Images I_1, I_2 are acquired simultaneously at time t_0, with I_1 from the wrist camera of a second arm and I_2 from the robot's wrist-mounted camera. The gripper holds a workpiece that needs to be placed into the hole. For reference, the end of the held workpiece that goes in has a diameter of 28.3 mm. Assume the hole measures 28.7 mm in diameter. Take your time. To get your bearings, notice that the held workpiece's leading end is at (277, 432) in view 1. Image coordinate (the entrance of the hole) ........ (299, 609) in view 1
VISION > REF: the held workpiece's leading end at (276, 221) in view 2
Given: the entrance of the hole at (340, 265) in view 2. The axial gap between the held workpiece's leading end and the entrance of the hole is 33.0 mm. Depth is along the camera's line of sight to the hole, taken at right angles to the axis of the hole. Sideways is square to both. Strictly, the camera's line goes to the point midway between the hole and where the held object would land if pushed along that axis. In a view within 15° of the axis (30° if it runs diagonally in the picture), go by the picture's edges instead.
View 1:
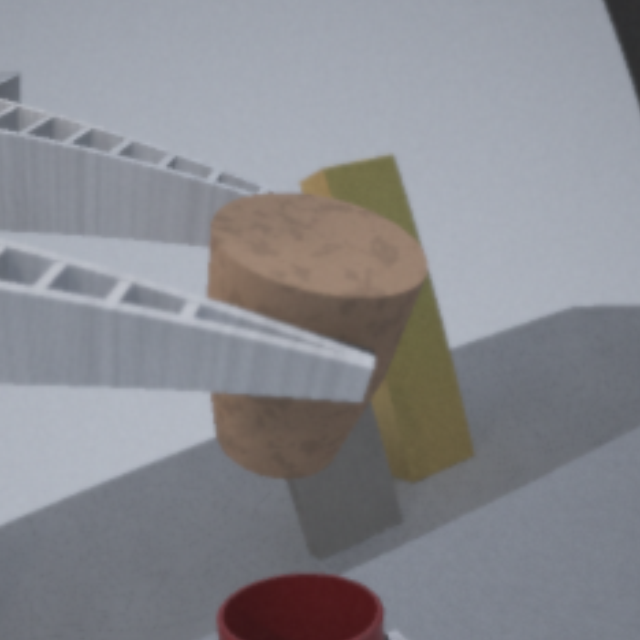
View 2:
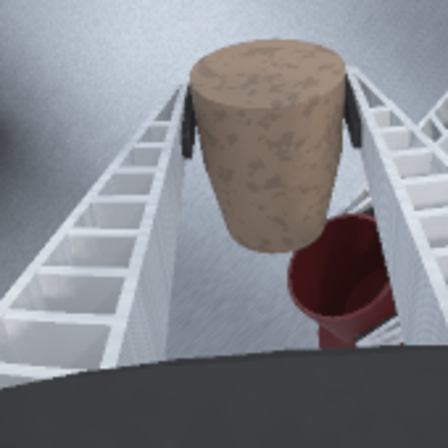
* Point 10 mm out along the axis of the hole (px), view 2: (325, 250)

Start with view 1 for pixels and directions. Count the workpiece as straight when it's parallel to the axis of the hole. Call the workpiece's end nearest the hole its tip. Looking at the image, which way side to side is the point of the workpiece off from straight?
Left

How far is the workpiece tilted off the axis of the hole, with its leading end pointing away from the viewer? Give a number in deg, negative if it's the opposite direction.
+29.6

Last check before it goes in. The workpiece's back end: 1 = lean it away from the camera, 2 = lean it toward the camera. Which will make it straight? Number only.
1
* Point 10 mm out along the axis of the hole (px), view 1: (296, 560)

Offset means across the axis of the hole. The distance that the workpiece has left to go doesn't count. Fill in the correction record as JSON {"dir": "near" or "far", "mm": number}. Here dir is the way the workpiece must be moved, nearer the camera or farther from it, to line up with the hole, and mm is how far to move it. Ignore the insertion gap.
{"dir": "near", "mm": 2.4}

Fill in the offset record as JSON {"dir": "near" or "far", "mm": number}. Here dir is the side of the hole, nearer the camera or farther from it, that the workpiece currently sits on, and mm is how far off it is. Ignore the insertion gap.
{"dir": "far", "mm": 2.4}

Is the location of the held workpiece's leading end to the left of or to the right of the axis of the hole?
Left

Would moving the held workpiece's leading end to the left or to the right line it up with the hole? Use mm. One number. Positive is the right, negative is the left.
+1.9
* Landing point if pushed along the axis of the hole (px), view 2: (335, 275)
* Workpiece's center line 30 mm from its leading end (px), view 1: (311, 282)
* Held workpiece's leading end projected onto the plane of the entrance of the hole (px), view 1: (289, 603)
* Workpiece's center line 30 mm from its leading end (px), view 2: (269, 103)

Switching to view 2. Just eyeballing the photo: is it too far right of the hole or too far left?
It's too far left.

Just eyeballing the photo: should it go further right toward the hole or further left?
It should go further right.
